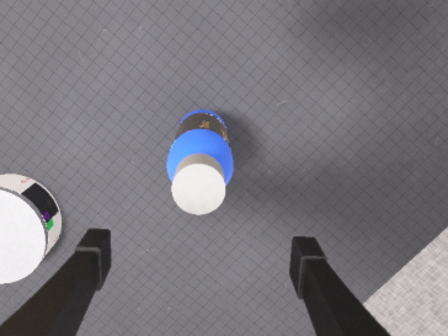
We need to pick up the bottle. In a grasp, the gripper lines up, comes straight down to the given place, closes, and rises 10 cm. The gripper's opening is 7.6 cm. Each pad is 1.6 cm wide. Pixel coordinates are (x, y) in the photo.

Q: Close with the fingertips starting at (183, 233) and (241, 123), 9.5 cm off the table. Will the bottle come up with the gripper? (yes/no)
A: yes
